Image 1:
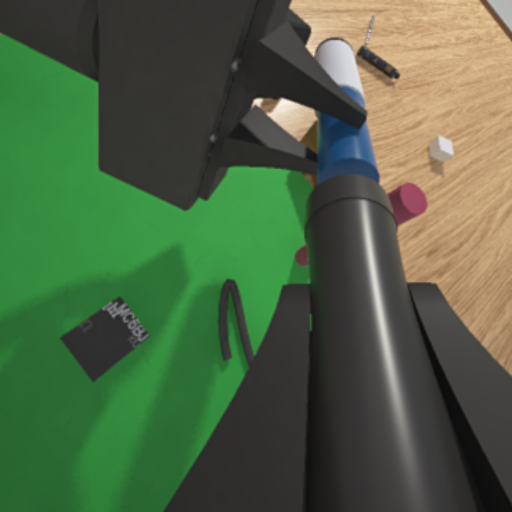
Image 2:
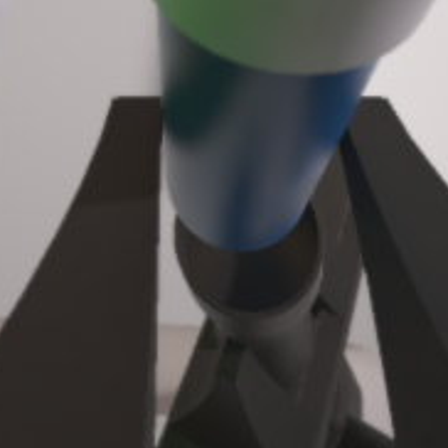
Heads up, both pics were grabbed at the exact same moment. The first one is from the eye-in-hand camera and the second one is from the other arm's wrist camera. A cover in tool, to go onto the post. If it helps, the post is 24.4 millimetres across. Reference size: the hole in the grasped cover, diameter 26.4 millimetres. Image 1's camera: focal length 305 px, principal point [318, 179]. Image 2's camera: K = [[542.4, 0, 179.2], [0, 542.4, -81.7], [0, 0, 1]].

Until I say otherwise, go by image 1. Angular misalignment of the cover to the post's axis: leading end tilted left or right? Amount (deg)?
1 degree left
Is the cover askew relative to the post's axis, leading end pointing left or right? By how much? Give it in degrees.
1 degree left
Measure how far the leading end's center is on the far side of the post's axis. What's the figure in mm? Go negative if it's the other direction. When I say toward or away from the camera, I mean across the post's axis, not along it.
-4.9
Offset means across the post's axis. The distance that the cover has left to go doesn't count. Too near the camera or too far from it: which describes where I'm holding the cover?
Too near the camera.
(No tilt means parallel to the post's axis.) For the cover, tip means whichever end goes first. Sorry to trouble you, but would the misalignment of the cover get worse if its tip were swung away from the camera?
Yes
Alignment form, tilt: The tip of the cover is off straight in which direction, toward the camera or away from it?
The tip is off straight by 9° away from the camera.
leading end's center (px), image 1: [347, 209]
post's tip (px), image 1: [348, 182]
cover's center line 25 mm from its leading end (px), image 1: [355, 267]
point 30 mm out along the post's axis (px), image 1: [356, 245]
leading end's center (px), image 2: [247, 228]
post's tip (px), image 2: [236, 170]
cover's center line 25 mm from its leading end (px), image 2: [254, 270]
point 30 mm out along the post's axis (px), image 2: [225, 223]
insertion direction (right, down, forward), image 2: [0.00, -0.70, -0.71]
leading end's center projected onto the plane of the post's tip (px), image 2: [257, 195]
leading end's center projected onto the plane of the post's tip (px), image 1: [343, 173]
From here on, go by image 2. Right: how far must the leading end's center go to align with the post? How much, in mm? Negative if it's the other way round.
-4.3
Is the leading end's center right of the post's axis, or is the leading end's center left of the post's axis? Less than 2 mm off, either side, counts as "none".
right
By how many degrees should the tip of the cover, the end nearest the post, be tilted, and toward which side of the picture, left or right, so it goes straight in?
9° to the right
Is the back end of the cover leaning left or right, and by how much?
Right, 9°
